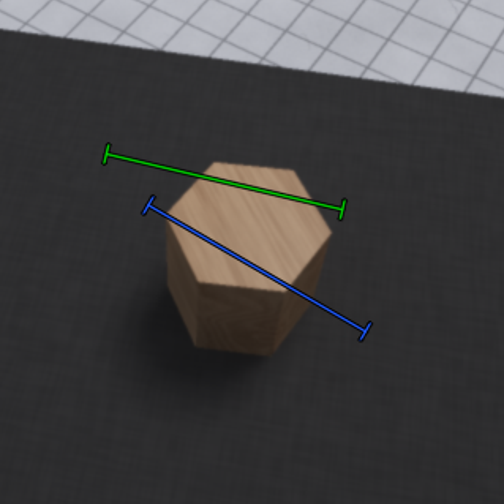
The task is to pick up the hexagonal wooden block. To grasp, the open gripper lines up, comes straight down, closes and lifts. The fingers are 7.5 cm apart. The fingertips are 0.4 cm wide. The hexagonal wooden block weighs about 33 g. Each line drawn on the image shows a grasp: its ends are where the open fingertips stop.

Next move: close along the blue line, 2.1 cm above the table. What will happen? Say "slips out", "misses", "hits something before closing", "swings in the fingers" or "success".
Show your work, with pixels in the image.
Open fingertips: (148, 205) and (365, 331)
Way in: clear.
The fingers overlap it by 2.1 cm from their tips.
Width at the pads: 3.9 cm
Once gripped, the pads press on it head-on.
Weight: about 33 g
Center of mass: (243, 261), 0.1 cm horizontally from the middle of where it's gripped
The pads can hold that.
Answer: success
